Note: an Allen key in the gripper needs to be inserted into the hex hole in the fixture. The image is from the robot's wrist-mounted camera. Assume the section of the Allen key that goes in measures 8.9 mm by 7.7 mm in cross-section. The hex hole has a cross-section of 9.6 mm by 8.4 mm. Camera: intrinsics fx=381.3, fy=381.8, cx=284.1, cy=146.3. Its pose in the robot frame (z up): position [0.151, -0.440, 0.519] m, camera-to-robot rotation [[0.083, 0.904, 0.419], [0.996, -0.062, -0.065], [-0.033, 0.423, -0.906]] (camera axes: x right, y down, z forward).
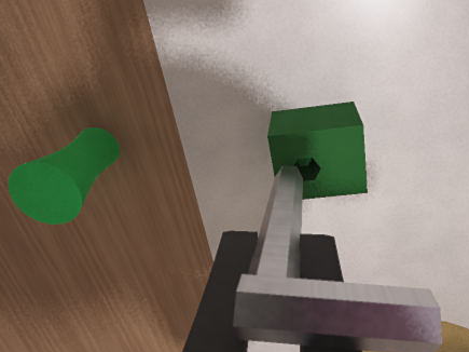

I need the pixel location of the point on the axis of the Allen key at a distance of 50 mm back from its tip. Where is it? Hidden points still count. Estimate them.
(277, 252)
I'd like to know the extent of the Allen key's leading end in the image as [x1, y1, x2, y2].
[277, 166, 300, 187]
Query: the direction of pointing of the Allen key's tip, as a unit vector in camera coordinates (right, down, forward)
[0.06, -0.21, 0.98]
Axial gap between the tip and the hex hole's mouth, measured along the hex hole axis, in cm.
0.33 cm
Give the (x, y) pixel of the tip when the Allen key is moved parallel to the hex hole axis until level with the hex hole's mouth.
(289, 172)
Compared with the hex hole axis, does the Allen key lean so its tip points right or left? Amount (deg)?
Right, 1.2°
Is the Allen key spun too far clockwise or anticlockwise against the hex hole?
clockwise
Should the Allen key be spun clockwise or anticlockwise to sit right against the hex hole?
anticlockwise
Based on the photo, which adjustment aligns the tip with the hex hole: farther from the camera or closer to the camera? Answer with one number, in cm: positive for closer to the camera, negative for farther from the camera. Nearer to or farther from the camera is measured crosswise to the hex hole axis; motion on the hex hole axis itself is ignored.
0.10
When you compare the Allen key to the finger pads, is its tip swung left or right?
Right
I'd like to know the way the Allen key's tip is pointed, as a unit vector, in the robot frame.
[0.23, 0.01, -0.97]
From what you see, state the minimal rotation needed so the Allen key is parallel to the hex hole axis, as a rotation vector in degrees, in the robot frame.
[0, 13, 0]
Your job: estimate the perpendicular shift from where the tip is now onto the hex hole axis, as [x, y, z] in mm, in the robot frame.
[-0.6, 5.5, 0.0]
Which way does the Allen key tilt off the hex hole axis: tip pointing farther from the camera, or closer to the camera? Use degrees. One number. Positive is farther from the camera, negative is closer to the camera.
13.0
